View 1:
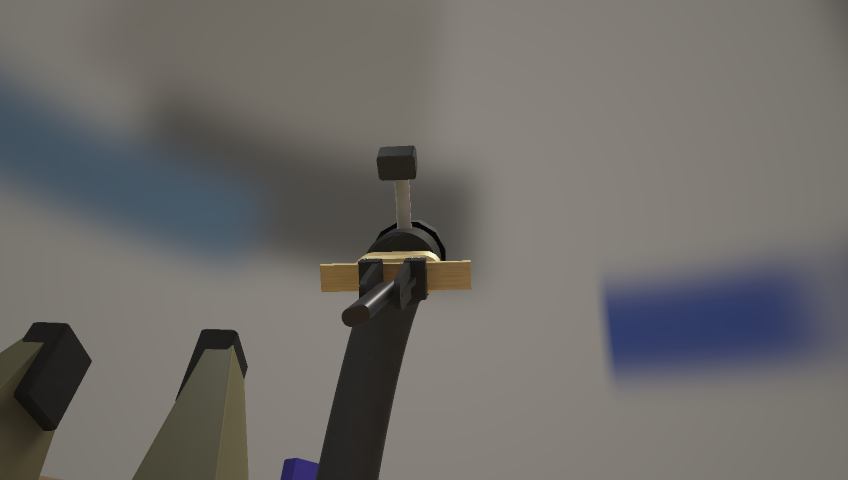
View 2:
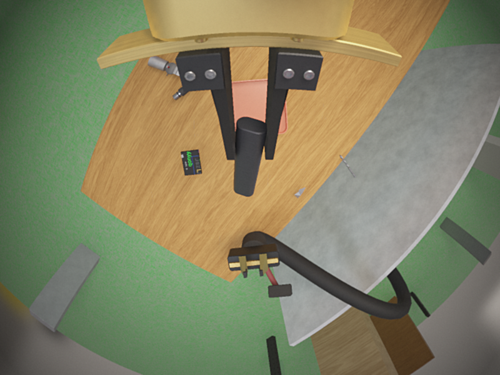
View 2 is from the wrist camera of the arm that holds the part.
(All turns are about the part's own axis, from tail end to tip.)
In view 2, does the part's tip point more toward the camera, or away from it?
Away
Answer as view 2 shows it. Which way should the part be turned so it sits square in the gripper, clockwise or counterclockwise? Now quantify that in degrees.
18.9 degrees counterclockwise
